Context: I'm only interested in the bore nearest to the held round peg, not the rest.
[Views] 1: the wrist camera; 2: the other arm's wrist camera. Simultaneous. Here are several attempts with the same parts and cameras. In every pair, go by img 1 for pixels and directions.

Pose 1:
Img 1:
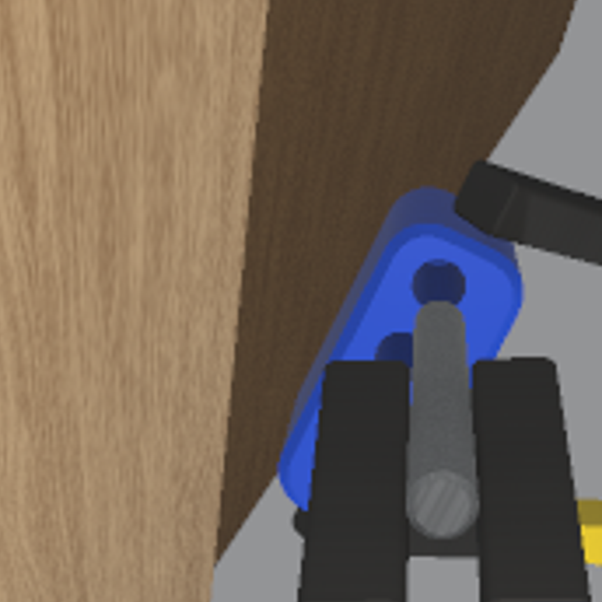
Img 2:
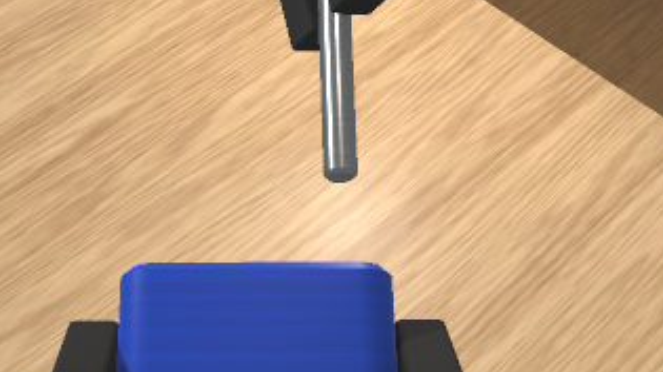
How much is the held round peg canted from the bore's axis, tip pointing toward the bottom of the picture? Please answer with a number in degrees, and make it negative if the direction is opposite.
0

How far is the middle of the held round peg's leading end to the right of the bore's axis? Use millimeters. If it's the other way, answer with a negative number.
0
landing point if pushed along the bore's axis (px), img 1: (438,285)
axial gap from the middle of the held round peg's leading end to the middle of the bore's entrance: 22 mm

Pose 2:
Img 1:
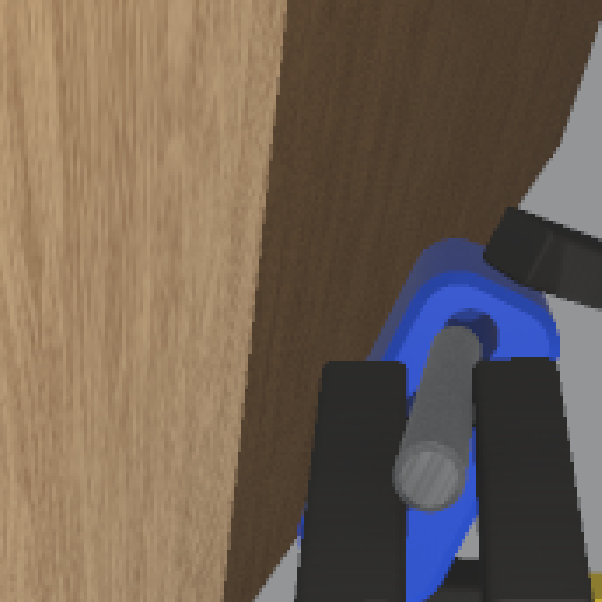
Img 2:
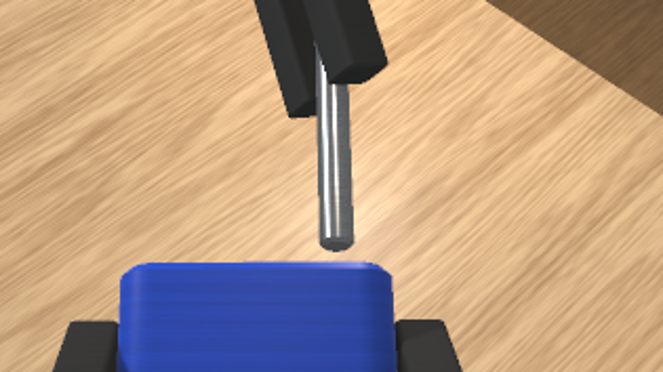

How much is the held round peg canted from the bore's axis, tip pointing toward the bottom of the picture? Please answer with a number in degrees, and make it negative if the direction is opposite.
2

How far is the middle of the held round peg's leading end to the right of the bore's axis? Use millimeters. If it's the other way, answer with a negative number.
-2
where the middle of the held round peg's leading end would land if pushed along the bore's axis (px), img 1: (455,337)
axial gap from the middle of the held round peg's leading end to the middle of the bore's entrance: 8 mm

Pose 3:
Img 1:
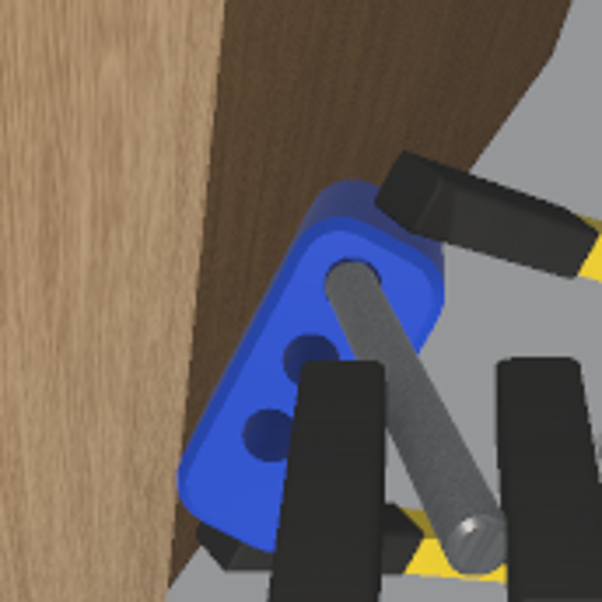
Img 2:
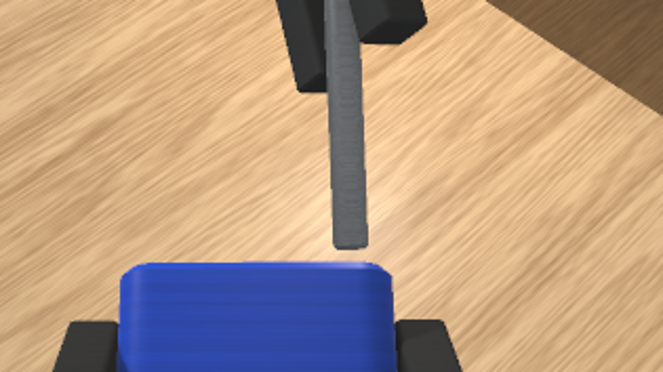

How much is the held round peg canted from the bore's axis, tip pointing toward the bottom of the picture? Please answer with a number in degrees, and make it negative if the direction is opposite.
-10

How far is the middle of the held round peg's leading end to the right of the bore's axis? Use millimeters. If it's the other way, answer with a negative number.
0
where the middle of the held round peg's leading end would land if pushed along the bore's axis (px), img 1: (352,272)
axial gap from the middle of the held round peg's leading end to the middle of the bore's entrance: 7 mm
